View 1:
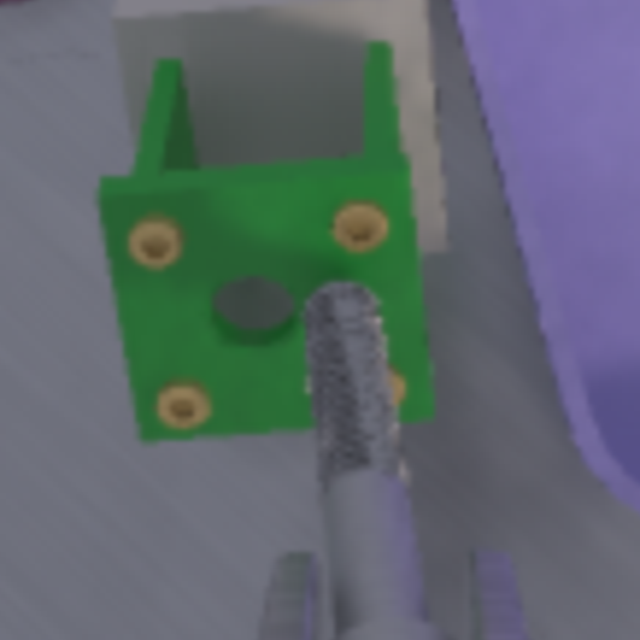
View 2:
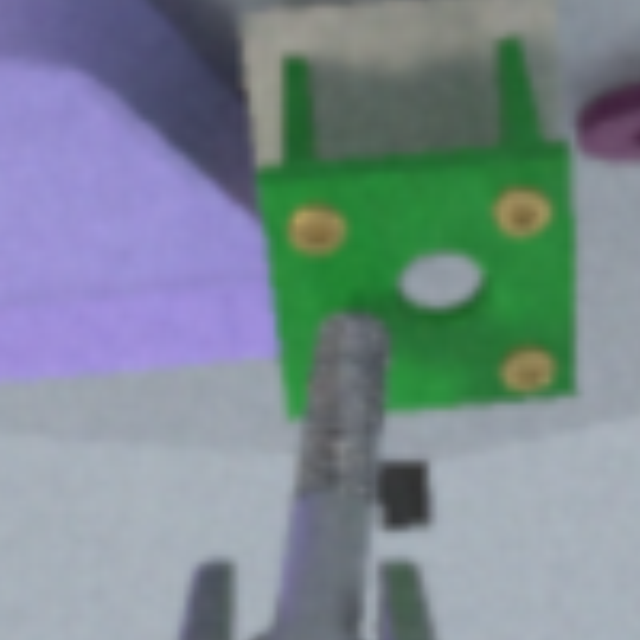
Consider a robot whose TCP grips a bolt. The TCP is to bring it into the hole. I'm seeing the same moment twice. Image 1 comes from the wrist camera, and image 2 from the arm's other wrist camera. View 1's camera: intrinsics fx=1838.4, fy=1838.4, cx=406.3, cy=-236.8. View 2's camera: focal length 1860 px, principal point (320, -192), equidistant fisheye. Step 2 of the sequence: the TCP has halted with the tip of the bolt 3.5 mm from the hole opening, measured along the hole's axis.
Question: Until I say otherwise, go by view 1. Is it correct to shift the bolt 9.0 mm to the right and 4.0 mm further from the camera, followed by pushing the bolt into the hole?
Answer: Not yet. That move goes the wrong way. Tilt the bolt's back end 6° to the left, pivoting on its tip. Move the bolt 9.0 mm to the left and 4.0 mm further from the camera. Then push it straight in.
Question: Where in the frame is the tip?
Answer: (340, 311)
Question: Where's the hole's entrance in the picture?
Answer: (253, 315)
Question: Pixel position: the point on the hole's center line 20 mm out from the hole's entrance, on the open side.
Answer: (239, 453)
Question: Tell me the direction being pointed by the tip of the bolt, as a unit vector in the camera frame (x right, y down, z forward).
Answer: [-0.12, -0.35, 0.93]
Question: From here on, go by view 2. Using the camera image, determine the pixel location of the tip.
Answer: (353, 338)
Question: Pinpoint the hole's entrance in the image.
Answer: (441, 292)
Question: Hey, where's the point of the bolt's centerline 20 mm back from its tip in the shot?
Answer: (337, 467)
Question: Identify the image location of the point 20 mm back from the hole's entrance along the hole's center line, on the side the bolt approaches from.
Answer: (455, 414)
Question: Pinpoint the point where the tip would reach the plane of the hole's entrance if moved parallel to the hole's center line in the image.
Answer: (353, 317)
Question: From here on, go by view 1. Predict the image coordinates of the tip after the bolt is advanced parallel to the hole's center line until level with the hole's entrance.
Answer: (341, 289)
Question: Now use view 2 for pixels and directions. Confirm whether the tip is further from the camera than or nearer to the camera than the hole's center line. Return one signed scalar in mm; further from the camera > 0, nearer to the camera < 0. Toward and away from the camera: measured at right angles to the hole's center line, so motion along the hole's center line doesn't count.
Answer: 2.5
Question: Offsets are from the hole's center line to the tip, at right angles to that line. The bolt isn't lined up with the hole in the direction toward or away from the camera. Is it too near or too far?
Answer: Too far
